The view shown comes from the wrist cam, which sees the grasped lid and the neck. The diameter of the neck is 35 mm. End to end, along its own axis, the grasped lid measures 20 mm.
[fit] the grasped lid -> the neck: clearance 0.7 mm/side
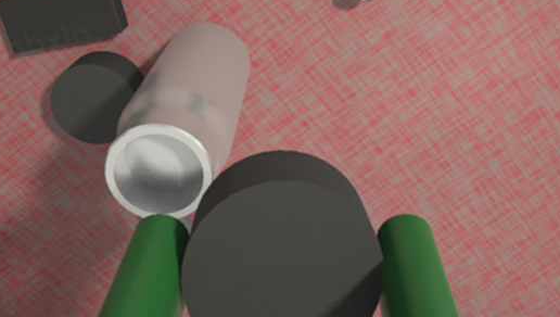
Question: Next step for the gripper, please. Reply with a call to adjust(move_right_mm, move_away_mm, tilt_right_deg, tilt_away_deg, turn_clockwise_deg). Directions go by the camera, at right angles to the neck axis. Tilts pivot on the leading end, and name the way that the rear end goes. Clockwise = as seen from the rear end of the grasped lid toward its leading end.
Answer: adjust(-34.9, 26.8, -1, 11, 0)
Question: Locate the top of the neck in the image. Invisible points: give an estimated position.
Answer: (158, 174)
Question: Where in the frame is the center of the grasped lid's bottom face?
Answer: (280, 234)
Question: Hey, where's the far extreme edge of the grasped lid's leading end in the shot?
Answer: (258, 313)
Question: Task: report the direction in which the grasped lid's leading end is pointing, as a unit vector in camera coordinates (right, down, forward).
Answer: [-0.07, -0.15, 0.99]
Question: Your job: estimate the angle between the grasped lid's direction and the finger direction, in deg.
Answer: 11°
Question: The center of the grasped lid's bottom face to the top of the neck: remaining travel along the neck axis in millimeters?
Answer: 55.4 mm
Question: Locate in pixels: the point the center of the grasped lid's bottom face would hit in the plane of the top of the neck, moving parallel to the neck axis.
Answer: (286, 127)
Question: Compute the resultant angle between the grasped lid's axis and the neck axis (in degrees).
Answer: 11°
